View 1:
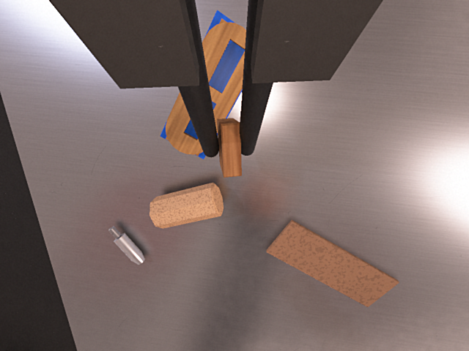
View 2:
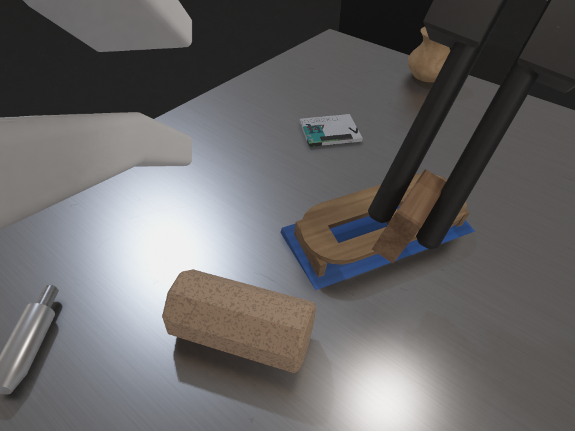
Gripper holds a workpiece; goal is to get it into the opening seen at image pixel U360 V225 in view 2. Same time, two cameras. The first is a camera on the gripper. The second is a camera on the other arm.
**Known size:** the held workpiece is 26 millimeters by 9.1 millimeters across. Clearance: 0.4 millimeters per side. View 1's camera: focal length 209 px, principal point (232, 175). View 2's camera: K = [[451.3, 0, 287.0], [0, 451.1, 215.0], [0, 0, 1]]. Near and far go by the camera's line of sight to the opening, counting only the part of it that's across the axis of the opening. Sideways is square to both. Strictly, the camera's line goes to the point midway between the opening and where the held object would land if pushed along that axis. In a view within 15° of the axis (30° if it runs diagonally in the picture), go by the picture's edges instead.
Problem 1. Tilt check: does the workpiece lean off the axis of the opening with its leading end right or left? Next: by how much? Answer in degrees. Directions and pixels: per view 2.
Left, 8°
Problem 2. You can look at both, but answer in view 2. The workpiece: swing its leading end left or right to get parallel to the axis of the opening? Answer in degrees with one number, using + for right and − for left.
8
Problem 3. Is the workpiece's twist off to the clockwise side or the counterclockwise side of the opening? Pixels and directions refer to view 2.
counterclockwise
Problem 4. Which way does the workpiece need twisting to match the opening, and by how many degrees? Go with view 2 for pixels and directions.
Clockwise, 33°
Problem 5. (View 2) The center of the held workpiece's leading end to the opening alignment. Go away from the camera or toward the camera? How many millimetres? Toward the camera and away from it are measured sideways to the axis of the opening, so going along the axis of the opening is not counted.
Away, 13.1 mm
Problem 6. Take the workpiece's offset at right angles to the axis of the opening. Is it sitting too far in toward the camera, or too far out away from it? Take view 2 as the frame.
Too far in toward the camera
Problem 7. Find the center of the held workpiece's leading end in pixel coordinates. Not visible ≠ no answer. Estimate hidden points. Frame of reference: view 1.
(226, 141)
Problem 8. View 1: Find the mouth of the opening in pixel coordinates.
(199, 118)
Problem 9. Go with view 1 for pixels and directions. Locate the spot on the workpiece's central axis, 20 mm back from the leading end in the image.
(230, 149)
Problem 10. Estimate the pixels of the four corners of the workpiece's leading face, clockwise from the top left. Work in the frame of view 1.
(217, 120), (231, 119), (233, 161), (220, 162)
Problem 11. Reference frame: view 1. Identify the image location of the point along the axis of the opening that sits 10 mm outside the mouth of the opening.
(197, 121)
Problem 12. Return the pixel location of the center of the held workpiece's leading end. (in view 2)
(395, 235)
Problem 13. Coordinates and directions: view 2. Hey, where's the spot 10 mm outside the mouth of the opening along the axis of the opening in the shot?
(365, 210)
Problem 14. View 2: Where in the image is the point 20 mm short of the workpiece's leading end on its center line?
(418, 202)
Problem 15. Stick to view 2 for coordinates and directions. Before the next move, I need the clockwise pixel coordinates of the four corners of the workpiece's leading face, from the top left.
(399, 210), (416, 221), (391, 262), (373, 250)
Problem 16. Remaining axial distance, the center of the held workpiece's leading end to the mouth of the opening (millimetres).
17.9 mm
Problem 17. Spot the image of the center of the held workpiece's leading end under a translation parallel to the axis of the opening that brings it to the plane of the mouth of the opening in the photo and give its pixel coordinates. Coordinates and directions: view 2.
(384, 260)
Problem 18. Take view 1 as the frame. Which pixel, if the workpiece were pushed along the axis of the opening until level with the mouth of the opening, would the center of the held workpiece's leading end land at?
(226, 134)
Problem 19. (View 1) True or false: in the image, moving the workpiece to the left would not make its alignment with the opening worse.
True
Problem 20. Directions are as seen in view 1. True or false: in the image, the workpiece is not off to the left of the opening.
True
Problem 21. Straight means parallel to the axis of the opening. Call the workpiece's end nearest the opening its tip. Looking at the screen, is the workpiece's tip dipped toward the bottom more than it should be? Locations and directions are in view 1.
Yes
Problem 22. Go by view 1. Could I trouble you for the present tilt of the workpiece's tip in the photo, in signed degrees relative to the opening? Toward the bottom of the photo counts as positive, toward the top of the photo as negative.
+4°
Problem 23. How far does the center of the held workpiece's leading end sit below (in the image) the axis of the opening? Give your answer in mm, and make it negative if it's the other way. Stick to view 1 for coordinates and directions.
9.9
